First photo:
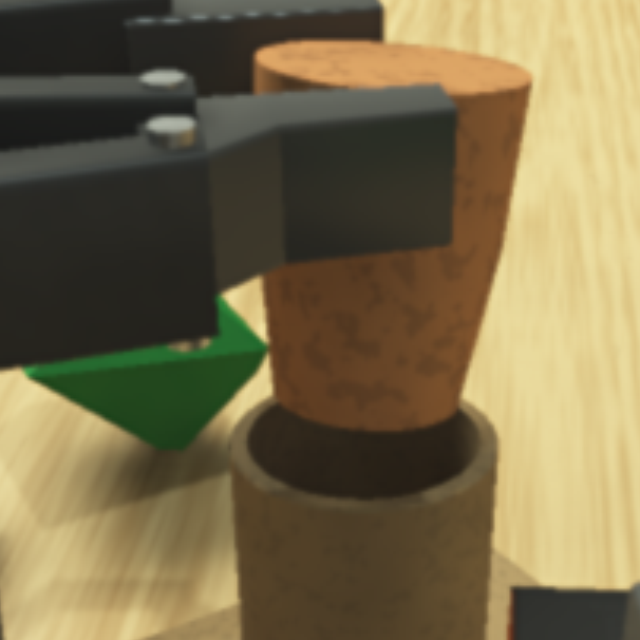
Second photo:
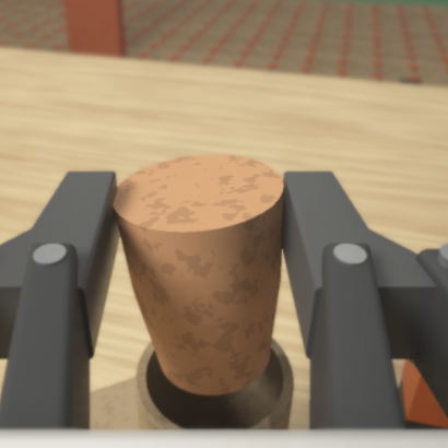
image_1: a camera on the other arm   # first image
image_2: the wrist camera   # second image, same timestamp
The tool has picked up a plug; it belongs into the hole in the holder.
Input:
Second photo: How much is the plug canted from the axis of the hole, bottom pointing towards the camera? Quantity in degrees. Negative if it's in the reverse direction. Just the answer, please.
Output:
5
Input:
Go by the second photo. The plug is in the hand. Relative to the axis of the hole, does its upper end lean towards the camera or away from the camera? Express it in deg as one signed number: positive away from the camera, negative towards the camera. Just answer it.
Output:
5
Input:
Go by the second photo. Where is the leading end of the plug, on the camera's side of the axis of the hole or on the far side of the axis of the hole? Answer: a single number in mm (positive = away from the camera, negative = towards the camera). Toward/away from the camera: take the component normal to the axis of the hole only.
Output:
0.3
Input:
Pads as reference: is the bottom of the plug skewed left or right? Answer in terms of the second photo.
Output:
right
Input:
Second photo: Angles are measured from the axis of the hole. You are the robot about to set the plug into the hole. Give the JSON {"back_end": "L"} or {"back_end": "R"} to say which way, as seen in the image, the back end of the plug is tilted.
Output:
{"back_end": "L"}
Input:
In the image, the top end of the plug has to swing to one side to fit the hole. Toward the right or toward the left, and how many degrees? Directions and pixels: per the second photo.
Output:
Toward the right, 5°
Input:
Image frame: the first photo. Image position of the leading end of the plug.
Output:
(365, 392)
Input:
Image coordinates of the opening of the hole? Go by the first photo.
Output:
(363, 437)
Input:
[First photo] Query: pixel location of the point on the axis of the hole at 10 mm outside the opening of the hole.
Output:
(363, 370)
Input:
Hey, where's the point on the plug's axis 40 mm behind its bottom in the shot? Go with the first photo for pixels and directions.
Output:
(393, 75)
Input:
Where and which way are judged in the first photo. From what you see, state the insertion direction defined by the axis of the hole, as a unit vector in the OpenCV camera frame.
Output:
[0.02, 0.80, 0.60]
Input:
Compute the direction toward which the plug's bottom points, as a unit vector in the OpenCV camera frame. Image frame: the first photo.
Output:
[-0.06, 0.86, 0.51]
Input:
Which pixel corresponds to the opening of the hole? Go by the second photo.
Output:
(214, 372)
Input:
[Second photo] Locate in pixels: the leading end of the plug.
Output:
(214, 351)
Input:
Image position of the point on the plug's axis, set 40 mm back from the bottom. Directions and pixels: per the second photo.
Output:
(197, 193)
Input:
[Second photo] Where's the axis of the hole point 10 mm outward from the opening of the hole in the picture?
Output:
(215, 341)
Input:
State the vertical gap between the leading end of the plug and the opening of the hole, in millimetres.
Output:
6.7 mm
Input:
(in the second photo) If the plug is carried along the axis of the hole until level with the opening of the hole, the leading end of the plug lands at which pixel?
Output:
(214, 371)
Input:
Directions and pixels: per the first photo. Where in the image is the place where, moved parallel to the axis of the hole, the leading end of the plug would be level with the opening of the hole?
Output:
(365, 436)
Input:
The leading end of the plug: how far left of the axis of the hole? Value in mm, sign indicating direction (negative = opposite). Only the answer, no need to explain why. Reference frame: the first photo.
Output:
-0.3
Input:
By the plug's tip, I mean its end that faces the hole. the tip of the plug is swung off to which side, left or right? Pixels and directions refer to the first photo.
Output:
left
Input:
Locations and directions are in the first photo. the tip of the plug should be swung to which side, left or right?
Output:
right
